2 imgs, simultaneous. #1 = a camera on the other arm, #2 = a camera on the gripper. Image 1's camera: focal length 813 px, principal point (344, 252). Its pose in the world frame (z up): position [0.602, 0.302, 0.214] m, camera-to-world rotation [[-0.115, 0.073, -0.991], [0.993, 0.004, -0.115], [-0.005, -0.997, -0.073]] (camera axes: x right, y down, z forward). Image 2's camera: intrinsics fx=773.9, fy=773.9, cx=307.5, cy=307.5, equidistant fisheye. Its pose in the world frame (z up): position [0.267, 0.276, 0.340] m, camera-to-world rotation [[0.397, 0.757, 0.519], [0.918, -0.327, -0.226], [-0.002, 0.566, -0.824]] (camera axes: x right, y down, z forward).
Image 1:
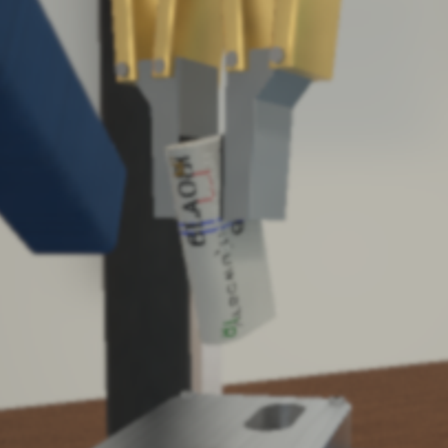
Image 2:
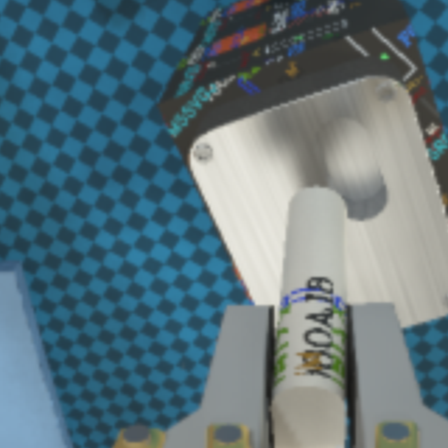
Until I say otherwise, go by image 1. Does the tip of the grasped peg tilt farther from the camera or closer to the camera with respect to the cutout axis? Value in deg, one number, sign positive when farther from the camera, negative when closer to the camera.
8

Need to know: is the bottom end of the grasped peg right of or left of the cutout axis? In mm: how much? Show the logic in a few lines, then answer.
Tip at (240, 327), cutout at (275, 416)
Gap along the axis ≈ 28.4 mm
Pushed straight in, it lands at (241, 416)
Its miss has a component of 34.4 px left
Scale that way ≈ 3.17 px/mm
Offset = 34.4 / 3.17 = 10.9 mm
=> left, 10.9 mm

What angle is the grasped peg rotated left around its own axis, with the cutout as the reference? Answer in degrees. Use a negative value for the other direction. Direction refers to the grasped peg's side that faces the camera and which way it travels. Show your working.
Across its tip, its midline runs from (222, 326) to (258, 327)
Matched to the cutout, that would run from (218, 328) to (261, 325)
So it's rolled about 19° left
=> 19

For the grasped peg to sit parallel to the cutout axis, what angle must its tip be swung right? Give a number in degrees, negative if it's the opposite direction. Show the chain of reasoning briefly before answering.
Tip at (240, 327)
50 mm back along its center line: (212, 169)
If it were straight, that would be at (237, 166)
The difference has a component of 24.2 px left
At about 3.3 px/mm, that's 24.2 / 3.3 = 7.3 mm
Its rear end leans asin(7.3 / 50) = 8° that way, so its tip points right
=> -8
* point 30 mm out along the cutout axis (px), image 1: (274, 322)
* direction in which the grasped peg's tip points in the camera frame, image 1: [0.14, 0.96, 0.23]
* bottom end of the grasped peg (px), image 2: (317, 237)
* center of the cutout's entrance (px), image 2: (351, 170)
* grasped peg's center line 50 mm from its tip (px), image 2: (310, 398)
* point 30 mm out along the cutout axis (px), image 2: (357, 221)
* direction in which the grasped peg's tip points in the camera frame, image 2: [0.04, -0.72, 0.69]
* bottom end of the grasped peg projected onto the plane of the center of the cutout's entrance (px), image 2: (316, 187)

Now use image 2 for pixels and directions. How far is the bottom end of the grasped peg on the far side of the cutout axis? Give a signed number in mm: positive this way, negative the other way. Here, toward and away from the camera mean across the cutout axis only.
4.4

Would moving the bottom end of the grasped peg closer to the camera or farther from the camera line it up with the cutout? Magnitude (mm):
closer, 4.4 mm
